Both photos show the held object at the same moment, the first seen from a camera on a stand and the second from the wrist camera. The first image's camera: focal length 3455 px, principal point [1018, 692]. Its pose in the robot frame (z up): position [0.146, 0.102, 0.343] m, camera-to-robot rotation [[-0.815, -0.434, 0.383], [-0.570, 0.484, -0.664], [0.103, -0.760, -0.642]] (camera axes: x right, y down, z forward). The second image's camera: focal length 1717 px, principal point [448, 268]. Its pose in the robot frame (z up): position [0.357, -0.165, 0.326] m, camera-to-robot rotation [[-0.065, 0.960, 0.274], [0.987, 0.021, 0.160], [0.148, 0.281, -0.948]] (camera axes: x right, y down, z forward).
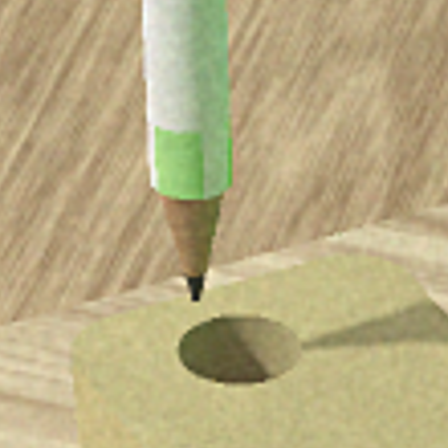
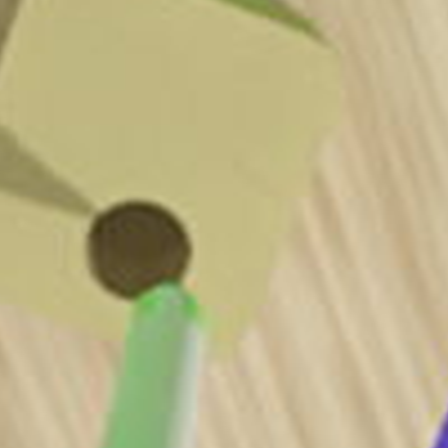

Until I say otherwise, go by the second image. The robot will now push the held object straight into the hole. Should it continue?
Not yet. Swing the held object's rear end 3° right, pivoting on its leading end. Shift the held object 5.9 mm left. Then push it straight in.
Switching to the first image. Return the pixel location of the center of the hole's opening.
[239, 349]
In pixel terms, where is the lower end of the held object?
[196, 299]
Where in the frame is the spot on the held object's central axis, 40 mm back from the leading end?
[185, 23]
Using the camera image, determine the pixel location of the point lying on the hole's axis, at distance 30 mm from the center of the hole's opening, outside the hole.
[230, 158]
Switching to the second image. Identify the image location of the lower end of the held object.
[176, 280]
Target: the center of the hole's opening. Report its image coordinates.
[137, 251]
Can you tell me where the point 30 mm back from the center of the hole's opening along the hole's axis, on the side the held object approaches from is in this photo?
[132, 310]
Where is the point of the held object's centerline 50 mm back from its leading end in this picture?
[153, 411]
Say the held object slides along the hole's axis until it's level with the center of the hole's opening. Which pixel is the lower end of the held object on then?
[176, 261]
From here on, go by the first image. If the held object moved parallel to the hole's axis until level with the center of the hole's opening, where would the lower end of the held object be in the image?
[200, 363]
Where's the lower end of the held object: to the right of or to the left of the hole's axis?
left
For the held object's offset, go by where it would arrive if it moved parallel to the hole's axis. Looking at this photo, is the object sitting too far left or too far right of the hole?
It's sitting too far left.
